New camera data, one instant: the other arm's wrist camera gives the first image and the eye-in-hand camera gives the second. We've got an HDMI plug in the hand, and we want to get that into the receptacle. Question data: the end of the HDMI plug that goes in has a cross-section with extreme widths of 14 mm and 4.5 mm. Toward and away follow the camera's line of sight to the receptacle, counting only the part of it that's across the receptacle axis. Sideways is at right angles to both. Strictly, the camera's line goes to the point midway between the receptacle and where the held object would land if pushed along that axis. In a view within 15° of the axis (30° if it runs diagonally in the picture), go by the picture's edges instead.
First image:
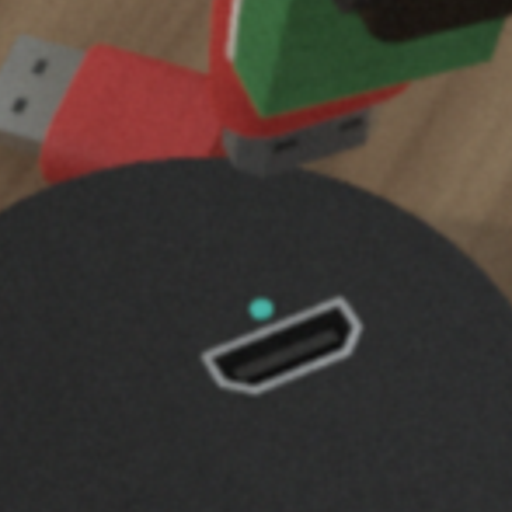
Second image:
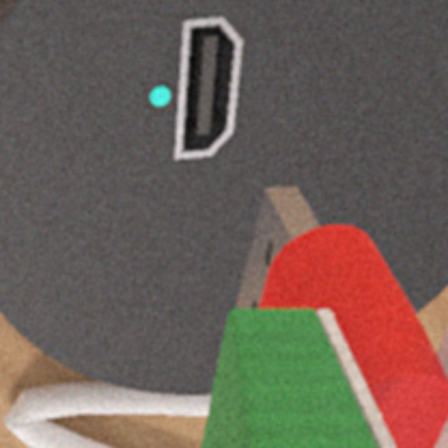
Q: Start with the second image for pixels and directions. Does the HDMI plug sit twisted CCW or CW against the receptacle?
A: It sits twisted 6° CW.

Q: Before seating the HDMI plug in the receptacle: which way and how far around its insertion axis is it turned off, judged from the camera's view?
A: clockwise 6°

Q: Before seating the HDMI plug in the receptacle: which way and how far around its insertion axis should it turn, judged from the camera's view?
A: counterclockwise 6°

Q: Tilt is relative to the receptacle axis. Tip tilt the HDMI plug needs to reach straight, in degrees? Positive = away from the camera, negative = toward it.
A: +4°

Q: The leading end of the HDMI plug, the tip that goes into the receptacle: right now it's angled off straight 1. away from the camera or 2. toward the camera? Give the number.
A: 2

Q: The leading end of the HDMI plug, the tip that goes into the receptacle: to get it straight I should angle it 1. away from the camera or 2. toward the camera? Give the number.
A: 1

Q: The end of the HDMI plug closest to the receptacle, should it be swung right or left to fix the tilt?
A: It should be swung right.

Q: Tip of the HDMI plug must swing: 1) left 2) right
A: 2

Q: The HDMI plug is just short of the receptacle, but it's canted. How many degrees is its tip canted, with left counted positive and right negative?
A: +3°
